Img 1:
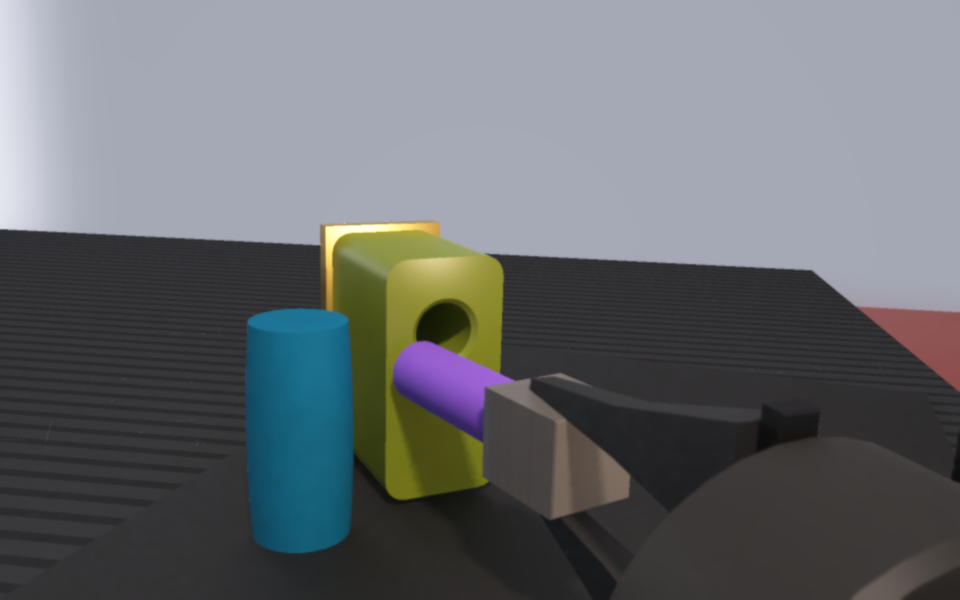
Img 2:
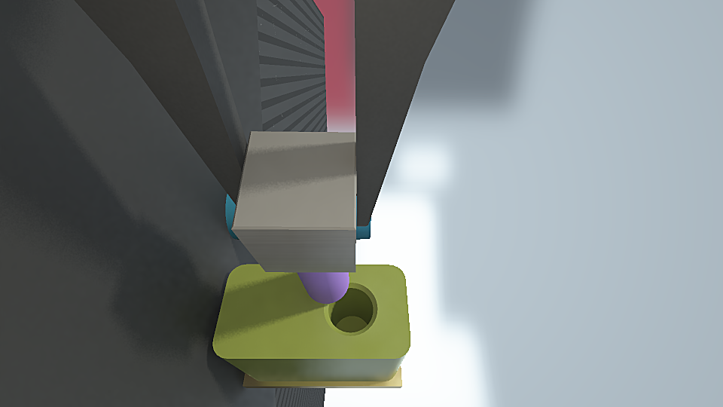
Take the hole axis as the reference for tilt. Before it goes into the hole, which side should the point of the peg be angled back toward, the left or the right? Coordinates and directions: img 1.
It should be angled back toward the right.

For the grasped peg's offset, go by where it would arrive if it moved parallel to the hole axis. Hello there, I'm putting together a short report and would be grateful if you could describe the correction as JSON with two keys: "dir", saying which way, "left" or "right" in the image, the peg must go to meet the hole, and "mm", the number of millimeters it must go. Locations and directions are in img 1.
{"dir": "right", "mm": 12}

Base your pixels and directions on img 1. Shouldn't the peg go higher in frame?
Yes
